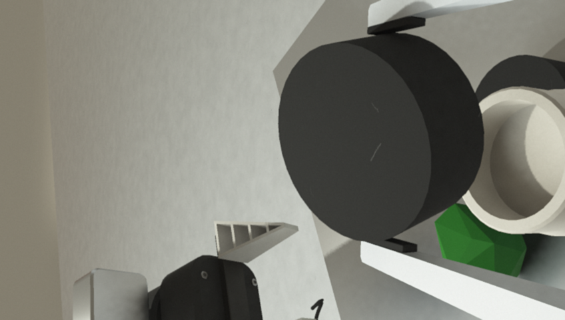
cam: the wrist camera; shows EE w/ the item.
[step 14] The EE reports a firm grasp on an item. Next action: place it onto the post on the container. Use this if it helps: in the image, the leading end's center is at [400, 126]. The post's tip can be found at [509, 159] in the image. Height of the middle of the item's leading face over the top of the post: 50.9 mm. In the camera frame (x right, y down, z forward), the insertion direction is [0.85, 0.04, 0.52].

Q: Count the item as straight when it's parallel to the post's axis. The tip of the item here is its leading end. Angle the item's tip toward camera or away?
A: toward
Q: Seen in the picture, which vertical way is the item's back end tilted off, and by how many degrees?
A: Down, 16°
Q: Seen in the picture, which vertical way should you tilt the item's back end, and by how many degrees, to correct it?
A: Up, 16°
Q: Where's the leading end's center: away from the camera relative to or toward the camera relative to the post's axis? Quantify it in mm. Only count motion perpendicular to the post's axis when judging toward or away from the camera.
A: away, 1.5 mm
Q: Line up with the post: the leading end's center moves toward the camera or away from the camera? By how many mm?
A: toward, 1.5 mm
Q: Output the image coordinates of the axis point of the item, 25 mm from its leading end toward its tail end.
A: [345, 145]
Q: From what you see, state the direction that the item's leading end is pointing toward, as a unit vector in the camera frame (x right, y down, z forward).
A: [0.74, -0.24, 0.63]
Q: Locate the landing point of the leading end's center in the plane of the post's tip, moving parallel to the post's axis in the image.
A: [507, 136]
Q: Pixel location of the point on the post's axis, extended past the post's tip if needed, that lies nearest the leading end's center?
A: [401, 153]
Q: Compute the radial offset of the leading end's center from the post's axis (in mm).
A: 8.4 mm
